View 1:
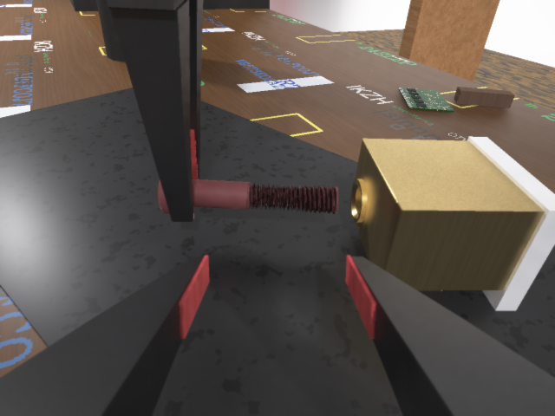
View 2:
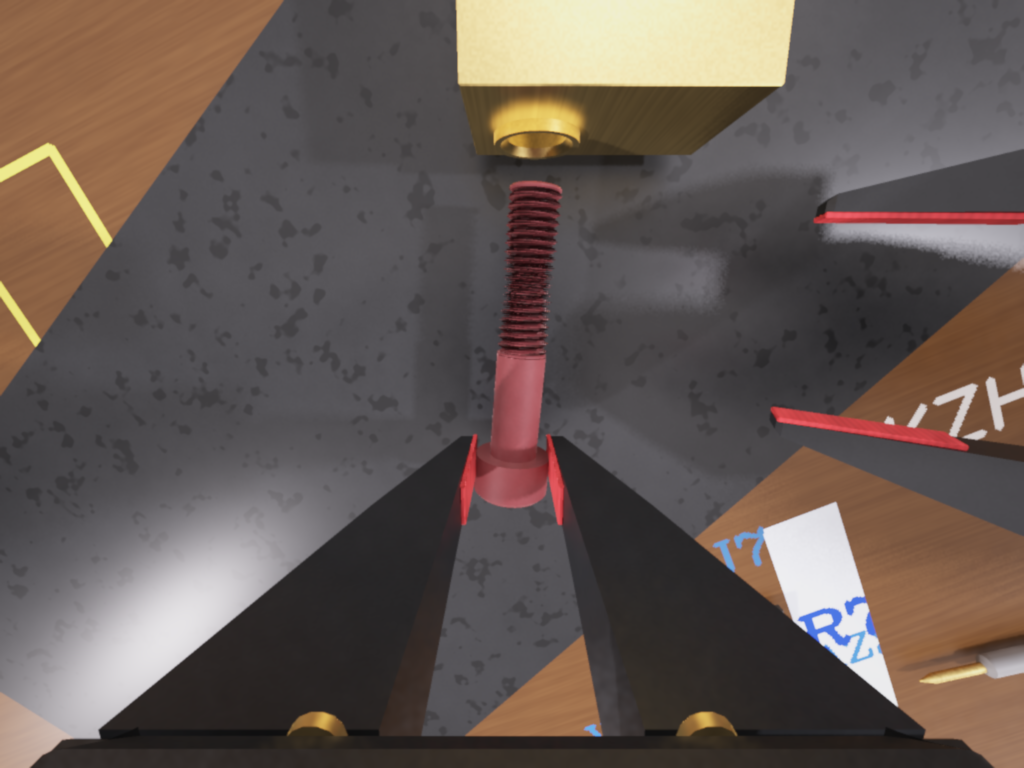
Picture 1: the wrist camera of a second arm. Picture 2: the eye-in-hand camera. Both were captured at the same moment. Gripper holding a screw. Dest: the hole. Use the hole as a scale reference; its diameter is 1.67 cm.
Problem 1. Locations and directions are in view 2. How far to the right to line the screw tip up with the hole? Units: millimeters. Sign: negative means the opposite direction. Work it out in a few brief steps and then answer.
Tip at [536, 187], hole at [536, 146]
Gap along the axis ≈ 11.0 mm
Pushed straight in, it lands at [536, 146]
Its miss has a component of 0.0 px to the left
Scale that way ≈ 3.49 px/mm
Offset = 0.0 / 3.49 = 0.0 mm
So: 0.0
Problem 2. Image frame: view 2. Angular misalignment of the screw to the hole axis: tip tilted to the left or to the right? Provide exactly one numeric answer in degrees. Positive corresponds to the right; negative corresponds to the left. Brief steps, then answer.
Tip at [536, 187]
50 mm back along its center line: [521, 355]
If it were straight, that would be at [534, 356]
The difference has a component of 12.6 px to the left
At about 3.14 px/mm, that's 12.6 / 3.14 = 4.0 mm
Its tail end leans asin(4.0 / 50) = 5° that way, so its tip points to the right
So: 5
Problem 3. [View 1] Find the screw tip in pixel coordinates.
[336, 200]
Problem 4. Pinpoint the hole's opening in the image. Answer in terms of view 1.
[355, 200]
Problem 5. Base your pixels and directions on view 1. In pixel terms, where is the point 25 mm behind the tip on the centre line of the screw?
[292, 198]
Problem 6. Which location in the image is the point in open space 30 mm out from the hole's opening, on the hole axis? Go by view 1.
[303, 199]
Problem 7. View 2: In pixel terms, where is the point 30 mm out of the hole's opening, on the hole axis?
[535, 255]
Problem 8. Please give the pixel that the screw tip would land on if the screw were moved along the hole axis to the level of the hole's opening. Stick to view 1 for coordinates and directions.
[355, 200]
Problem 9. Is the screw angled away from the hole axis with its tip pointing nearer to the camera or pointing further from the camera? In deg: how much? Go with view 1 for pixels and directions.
4 degrees nearer
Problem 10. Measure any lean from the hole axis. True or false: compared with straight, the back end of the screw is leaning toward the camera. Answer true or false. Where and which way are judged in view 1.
false
